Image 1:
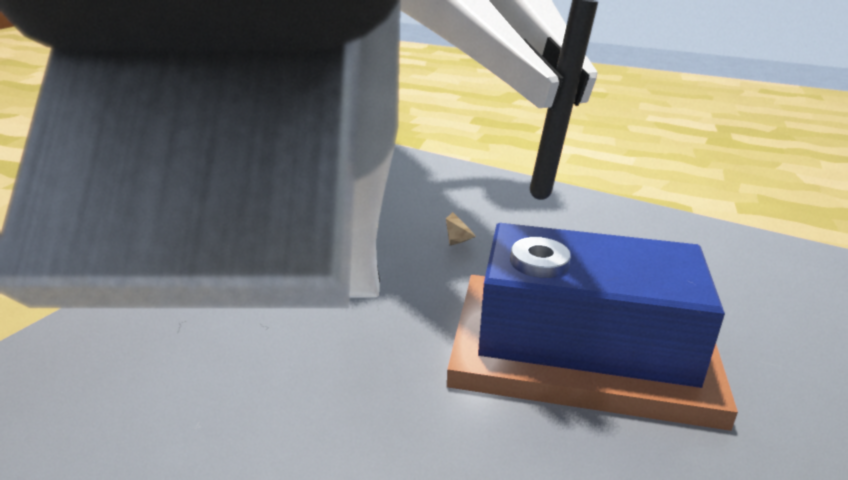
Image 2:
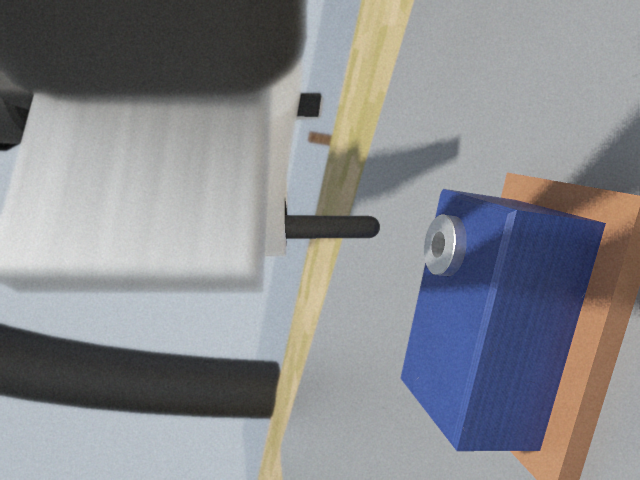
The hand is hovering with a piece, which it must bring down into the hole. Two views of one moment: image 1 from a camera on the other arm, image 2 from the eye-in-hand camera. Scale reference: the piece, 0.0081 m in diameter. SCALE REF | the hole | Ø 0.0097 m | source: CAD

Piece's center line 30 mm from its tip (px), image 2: (298, 226)
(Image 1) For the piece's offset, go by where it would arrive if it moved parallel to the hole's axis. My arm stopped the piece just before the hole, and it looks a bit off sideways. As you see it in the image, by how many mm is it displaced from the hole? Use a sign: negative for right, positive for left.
+3.2 mm
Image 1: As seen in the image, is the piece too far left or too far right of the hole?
Too far left
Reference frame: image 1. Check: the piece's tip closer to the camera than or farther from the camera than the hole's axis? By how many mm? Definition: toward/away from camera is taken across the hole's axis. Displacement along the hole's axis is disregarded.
Closer, 3.1 mm
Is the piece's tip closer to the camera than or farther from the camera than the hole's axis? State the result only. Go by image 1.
Closer
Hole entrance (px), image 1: (541, 251)
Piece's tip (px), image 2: (379, 227)
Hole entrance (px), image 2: (438, 244)
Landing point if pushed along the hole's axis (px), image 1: (531, 254)
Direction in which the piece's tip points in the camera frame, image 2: [0.95, -0.01, 0.30]
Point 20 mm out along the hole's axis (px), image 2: (387, 238)
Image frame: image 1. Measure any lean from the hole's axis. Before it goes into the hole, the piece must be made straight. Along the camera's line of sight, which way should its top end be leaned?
Toward the camera
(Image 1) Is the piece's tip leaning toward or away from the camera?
It's leaning toward the camera.
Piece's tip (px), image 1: (538, 198)
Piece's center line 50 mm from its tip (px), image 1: (572, 57)
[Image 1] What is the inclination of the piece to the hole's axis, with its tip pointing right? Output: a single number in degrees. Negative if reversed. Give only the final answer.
-6
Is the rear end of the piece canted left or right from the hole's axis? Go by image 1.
Right
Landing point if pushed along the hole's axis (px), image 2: (436, 234)
